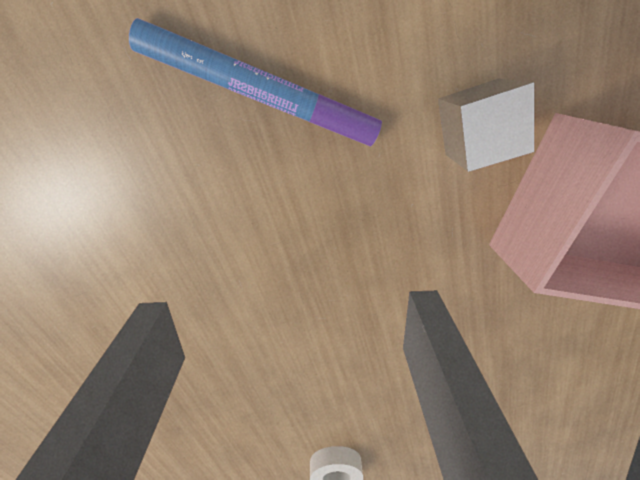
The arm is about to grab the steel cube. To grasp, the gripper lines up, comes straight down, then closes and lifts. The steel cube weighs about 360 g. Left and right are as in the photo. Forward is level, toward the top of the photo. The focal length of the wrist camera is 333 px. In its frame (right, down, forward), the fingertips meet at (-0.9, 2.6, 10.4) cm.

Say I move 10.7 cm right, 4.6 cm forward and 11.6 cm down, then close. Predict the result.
It's held firmly, and lifts cleanly.
